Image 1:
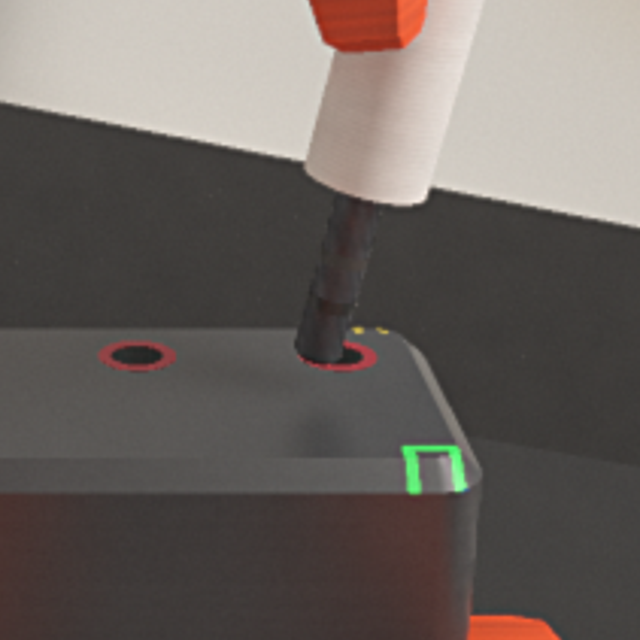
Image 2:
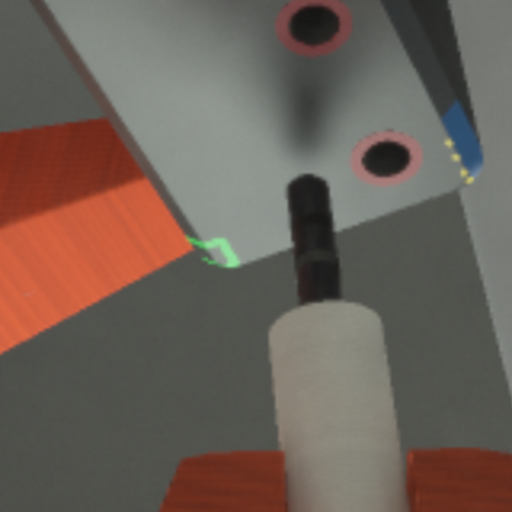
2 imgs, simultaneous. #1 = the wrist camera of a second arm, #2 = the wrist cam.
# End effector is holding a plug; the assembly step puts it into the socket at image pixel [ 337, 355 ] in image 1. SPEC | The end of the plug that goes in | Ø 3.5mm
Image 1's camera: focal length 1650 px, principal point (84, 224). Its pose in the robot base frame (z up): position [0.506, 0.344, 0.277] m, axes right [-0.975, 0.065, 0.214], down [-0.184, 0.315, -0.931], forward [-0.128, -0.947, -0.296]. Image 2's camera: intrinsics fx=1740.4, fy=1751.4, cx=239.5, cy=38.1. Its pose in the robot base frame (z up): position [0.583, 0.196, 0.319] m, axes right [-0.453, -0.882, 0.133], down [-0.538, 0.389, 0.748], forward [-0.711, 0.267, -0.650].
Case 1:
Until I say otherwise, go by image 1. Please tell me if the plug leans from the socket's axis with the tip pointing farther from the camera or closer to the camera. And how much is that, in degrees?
1° farther
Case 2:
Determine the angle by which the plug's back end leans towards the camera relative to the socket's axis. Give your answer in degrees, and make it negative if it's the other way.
+1
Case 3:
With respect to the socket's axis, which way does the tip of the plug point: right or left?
left
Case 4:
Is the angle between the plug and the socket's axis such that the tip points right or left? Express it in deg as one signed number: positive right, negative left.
-12
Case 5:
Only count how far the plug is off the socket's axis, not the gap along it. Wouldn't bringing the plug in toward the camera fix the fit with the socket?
No
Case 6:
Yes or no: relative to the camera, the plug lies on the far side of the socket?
No
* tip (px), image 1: (315, 357)
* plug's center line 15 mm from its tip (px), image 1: (368, 166)
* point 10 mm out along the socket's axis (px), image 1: (343, 232)
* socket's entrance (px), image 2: (386, 158)
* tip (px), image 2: (306, 182)
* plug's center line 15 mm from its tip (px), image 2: (326, 343)
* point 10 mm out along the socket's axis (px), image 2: (399, 244)
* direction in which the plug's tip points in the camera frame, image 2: [-0.08, -0.76, 0.65]
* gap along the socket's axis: 2.5 mm
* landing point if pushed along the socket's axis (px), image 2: (304, 162)
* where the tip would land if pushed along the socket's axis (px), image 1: (313, 388)
